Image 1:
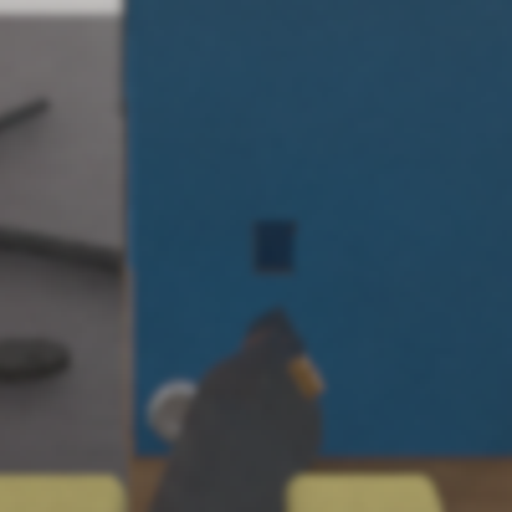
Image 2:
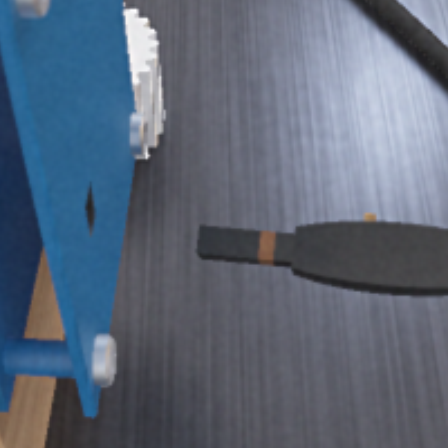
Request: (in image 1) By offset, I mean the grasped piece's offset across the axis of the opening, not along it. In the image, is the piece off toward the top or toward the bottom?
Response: Bottom

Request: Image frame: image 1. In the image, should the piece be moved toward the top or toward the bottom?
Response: Top

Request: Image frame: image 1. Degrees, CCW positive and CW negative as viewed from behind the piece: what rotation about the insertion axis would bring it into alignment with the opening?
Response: -31°

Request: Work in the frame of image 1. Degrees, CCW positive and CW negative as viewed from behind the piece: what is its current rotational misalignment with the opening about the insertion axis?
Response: 31°

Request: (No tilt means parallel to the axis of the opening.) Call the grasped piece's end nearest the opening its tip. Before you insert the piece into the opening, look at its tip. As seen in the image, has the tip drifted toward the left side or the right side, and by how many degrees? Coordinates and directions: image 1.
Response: The right side, 5 degrees

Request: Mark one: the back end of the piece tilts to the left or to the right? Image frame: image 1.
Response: left
